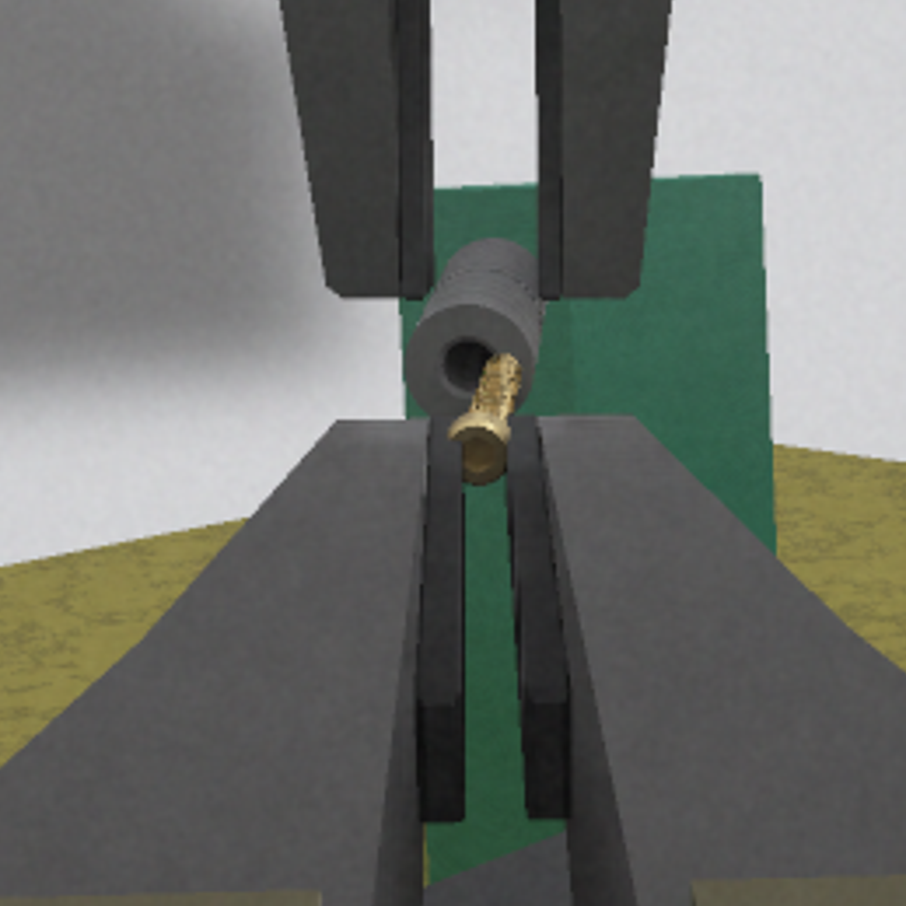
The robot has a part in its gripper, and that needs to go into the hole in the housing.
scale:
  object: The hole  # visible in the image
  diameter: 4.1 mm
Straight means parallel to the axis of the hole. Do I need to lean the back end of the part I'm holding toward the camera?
Yes.
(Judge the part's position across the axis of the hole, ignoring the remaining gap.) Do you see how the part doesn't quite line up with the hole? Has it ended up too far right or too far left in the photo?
It's ended up too far right.
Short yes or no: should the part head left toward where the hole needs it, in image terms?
Yes
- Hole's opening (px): (468, 367)
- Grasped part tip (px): (503, 371)
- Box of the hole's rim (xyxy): [442, 342, 495, 392]
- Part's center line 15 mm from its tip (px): (481, 438)
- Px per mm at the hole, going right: 12.9
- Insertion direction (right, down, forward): [0.08, -0.20, 0.98]
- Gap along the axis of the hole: 0.2 mm
